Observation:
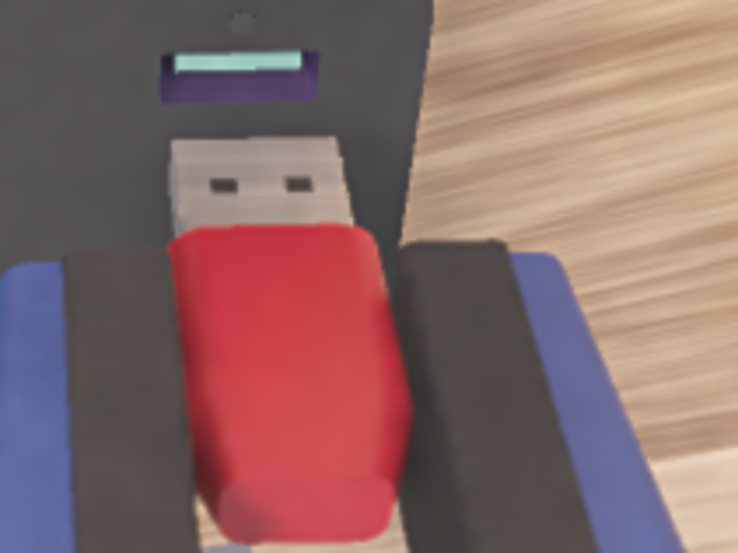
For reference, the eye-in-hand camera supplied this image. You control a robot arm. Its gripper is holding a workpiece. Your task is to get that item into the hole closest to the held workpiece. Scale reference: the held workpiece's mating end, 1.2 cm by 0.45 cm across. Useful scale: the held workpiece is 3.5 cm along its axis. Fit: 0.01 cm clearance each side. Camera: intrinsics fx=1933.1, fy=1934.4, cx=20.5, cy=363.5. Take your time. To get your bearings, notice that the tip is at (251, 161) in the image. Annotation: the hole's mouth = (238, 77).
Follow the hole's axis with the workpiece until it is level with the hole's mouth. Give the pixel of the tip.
(238, 77)
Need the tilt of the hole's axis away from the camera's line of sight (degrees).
35
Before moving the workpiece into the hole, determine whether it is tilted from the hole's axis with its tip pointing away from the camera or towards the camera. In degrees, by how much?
0 deg
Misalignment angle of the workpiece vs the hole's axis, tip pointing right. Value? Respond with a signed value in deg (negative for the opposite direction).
0
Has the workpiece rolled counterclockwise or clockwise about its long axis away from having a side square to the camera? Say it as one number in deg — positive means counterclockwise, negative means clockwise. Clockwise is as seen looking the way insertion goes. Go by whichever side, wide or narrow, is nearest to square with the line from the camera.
-10
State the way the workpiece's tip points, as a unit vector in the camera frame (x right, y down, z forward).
[-0.01, -0.69, 0.73]
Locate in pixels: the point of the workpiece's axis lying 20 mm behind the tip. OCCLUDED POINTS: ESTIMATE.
(280, 347)
